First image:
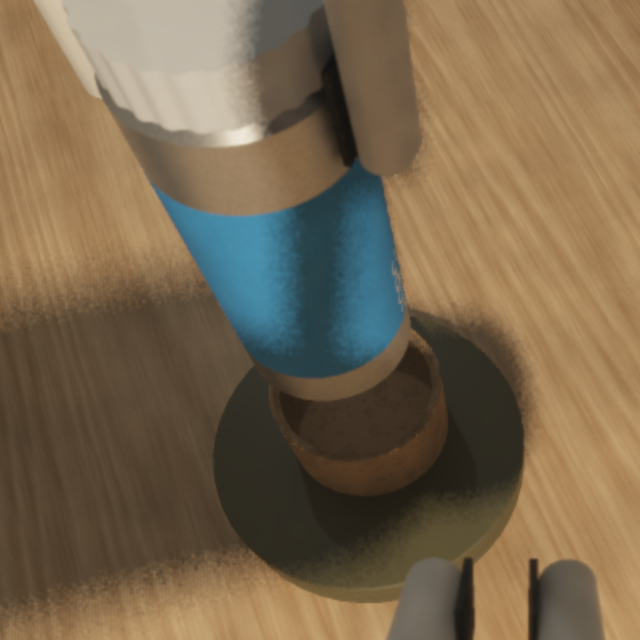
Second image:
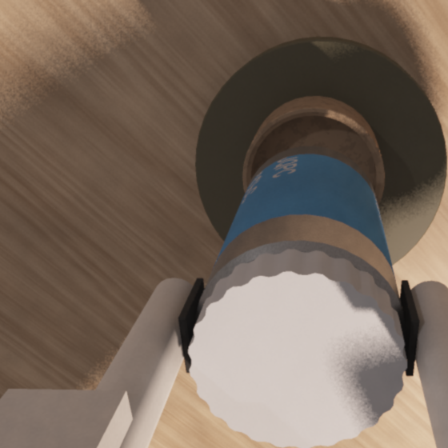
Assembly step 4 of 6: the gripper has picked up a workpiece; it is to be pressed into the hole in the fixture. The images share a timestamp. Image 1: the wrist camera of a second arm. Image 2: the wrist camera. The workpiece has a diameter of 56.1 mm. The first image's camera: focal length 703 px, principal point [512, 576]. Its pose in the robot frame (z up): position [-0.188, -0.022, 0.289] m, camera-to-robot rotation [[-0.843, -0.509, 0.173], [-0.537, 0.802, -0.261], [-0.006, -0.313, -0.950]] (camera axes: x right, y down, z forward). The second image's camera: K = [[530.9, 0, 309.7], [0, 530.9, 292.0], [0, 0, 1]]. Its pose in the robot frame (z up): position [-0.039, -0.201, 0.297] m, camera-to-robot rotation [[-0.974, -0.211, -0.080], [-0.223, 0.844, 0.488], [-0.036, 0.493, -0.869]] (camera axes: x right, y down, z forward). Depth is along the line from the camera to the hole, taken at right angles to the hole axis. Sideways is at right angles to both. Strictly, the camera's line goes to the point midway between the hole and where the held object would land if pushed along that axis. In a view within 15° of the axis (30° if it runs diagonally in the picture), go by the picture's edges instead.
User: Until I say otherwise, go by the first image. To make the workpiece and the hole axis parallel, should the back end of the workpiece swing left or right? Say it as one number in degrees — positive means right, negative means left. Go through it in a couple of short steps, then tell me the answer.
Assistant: Leading end at [330, 334]
50 mm back along its center line: [287, 218]
If it were straight, that would be at [285, 219]
The difference has a component of 1.9 px right
At about 3.6 px/mm, that's 1.9 / 3.6 = 0.5 mm
Its back end leans asin(0.5 / 50) = 1° that way, so its leading end points left
Final answer: -1
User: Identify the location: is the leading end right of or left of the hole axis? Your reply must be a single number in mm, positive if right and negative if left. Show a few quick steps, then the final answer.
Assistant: Leading end at [330, 334], hole at [354, 384]
Gap along the axis ≈ 33.5 mm
Pushed straight in, it lands at [352, 388]
Its miss has a component of 4.0 px left
Scale that way ≈ 2.56 px/mm
Offset = 4.0 / 2.56 = 1.6 mm
Final answer: -1.6
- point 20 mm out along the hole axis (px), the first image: [342, 353]
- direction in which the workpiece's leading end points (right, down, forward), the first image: [0.00, 0.32, 0.95]
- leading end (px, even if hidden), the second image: [310, 211]
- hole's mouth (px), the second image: [313, 181]
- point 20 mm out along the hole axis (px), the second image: [312, 195]
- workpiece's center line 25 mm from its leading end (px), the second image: [308, 234]
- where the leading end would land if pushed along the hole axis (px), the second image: [312, 186]
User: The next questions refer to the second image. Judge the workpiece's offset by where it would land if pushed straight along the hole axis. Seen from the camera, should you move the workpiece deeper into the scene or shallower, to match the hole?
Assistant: Shallower
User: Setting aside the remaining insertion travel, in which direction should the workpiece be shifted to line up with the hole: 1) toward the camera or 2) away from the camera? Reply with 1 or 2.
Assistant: 1
